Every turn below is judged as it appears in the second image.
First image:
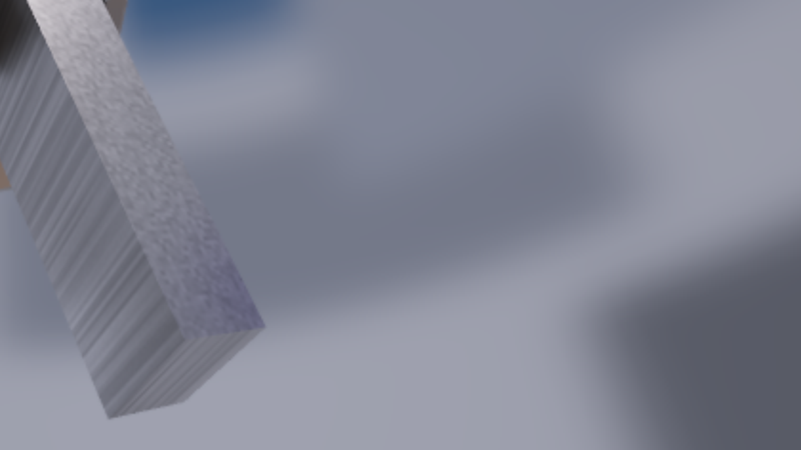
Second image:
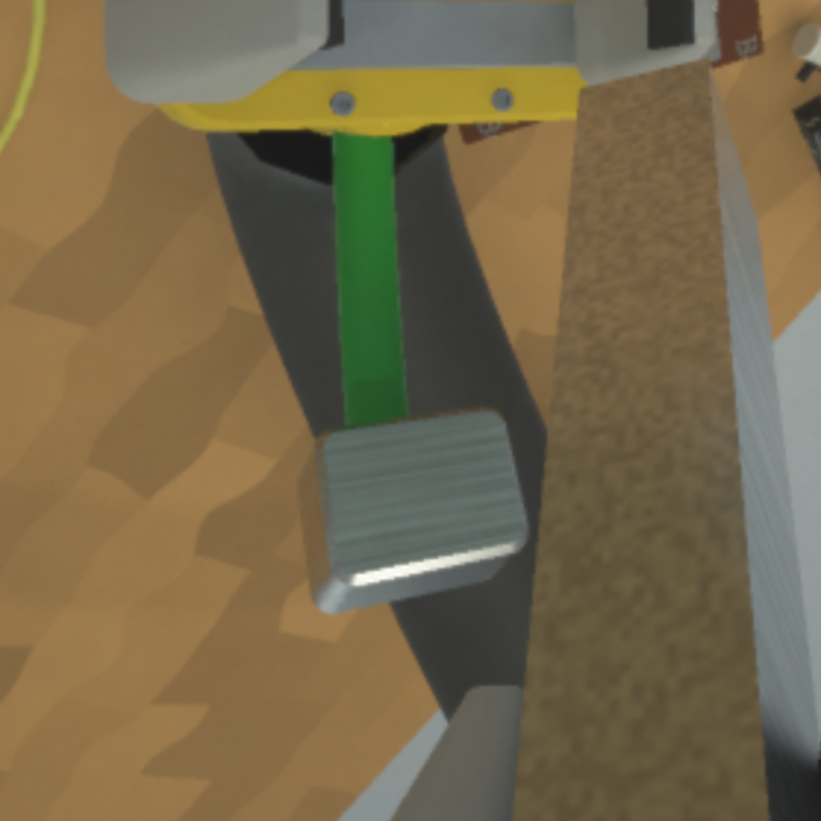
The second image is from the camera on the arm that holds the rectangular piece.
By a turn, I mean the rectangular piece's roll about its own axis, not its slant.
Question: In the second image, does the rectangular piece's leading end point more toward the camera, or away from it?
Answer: away
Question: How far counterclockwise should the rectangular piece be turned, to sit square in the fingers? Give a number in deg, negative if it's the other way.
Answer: -16
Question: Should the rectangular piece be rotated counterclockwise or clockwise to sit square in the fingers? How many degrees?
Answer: 16° clockwise
